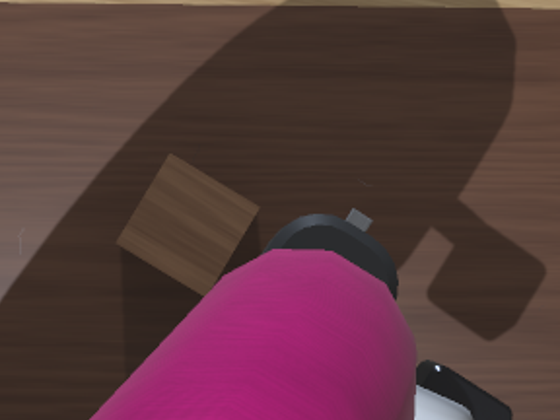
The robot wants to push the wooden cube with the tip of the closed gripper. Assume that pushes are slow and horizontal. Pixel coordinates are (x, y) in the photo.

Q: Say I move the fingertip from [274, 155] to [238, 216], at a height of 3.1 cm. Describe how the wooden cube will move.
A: It slides, and turns clockwise by about 15° (seen from above).
